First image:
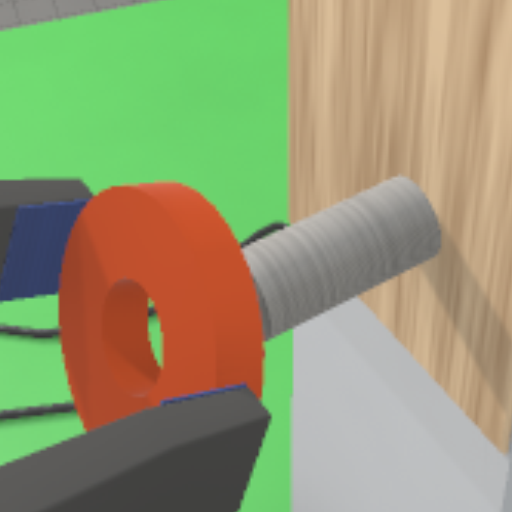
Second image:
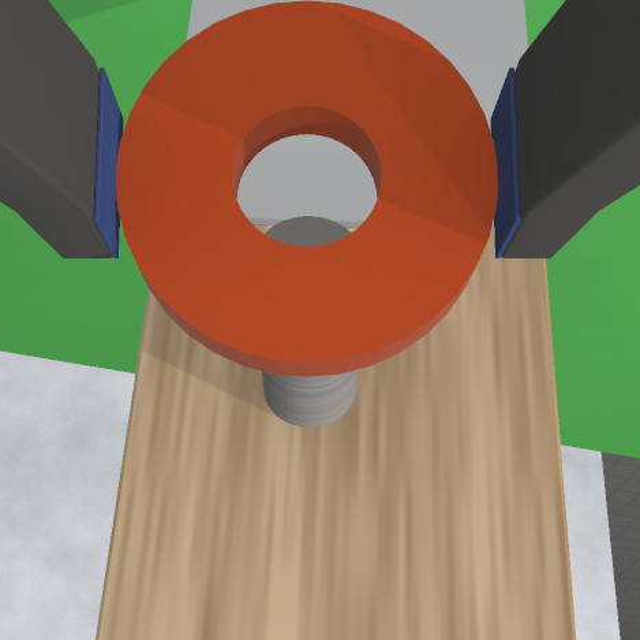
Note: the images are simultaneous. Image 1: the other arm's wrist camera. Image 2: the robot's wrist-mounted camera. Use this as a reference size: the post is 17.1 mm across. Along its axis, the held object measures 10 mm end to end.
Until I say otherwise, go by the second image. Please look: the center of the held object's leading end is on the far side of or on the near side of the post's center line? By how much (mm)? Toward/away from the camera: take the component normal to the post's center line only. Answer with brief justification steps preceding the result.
The second image: leading end at (307, 200), post at (307, 258)
The first image: leading end at (178, 329), post at (246, 298)
Let g be the gap along the axis, d the offset away from the second image's camera, and s the offset to the right in the second image
s ≈ 0.0 mm
In the second image it looks 8.4 mm out along the axis: 0.62 g + 0.79 d = 8.4
In the first image it looks 13.2 mm out along the axis: 0.94 g + 0.26 d + 0.23 s = 13.2
Solving: g = 14.2 mm, d = -0.5 mm
Answer: 0.5 mm to the near side

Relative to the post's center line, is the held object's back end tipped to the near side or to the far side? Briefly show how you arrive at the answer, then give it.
Leading end at (307, 200)
10 mm back along its center line: (307, 174)
If it were straight, that would be at (306, 152)
The difference has a component of 19.1 px to the near side
At about 5.46 px/mm, that's 19.1 / 5.46 = 3.5 mm
Its back end leans asin(3.5 / 10) = 20° that way, so its leading end points to the far side
Answer: near side

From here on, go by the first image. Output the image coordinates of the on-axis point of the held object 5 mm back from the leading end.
(154, 333)

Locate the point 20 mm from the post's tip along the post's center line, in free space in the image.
(149, 345)

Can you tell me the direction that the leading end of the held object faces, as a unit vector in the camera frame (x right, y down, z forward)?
[0.78, -0.05, 0.62]

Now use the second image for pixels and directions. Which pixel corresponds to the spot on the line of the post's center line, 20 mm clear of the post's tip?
(306, 170)

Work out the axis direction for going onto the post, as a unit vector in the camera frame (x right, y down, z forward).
[0.01, 0.54, 0.84]

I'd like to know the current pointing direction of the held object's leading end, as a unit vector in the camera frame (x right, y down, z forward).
[0.00, 0.21, 0.98]

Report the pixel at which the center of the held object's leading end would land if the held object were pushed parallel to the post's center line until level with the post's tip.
(307, 260)

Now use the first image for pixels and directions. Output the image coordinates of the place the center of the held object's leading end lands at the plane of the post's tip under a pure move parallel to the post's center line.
(246, 296)
